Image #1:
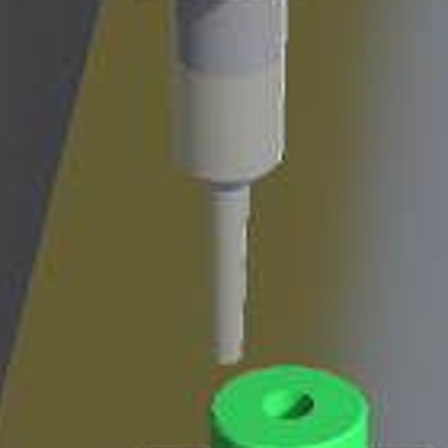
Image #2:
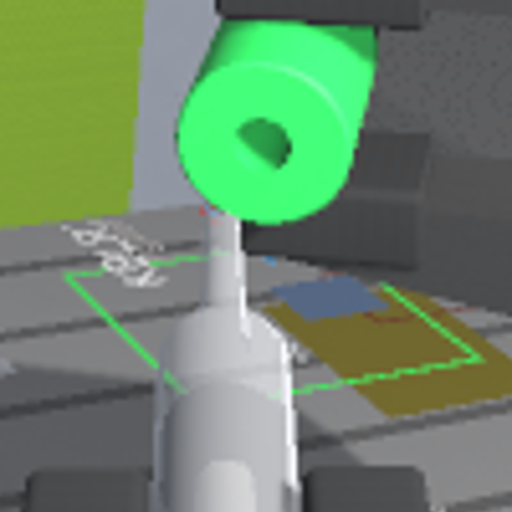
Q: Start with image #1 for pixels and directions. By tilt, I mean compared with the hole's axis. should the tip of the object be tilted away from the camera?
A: no

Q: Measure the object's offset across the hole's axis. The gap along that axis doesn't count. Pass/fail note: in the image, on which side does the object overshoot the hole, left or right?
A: Left

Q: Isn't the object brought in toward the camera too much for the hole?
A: No

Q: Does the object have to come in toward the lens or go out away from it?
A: in
